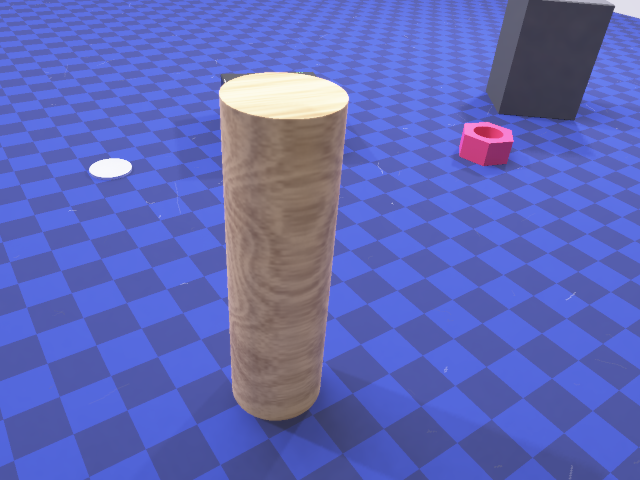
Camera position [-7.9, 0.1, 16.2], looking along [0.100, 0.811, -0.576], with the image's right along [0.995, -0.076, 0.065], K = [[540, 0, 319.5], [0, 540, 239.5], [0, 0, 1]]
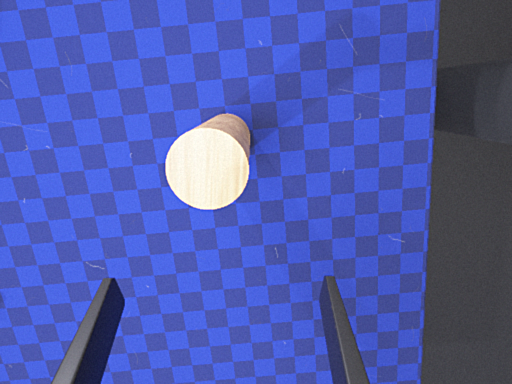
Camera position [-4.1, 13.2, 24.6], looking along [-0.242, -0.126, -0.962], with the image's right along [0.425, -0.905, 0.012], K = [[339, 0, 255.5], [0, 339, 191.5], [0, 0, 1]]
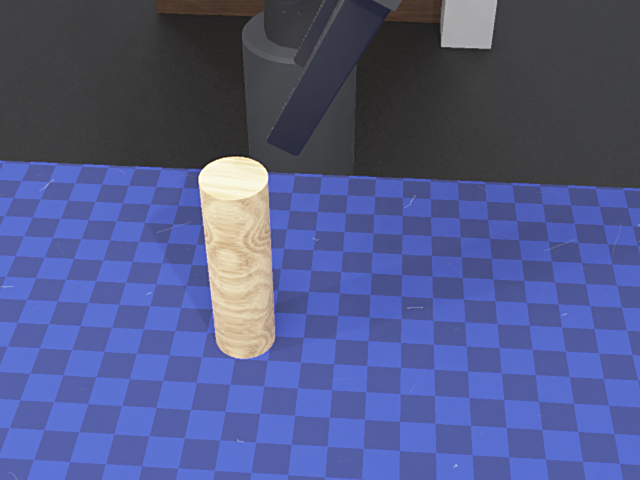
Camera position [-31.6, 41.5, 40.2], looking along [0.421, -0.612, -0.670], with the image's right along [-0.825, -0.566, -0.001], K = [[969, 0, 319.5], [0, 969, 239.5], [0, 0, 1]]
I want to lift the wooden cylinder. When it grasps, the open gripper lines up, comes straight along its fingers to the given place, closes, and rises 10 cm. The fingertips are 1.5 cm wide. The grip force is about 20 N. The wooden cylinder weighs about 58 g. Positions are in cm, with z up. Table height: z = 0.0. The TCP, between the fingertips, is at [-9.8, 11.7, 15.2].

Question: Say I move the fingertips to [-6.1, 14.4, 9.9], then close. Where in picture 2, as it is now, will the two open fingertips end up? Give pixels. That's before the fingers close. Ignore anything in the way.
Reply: [133, 128] and [280, 127]

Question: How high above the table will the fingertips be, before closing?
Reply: 9.9 cm

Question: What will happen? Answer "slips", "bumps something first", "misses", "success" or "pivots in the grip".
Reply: success

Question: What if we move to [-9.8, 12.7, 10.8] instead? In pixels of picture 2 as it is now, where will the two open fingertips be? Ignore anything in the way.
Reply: [135, 225] and [281, 223]

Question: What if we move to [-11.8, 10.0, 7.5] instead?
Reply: [188, 253] and [302, 252]

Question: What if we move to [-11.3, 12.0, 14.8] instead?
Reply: [99, 318] and [289, 316]

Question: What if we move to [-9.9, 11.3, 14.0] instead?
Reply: [140, 277] and [321, 275]
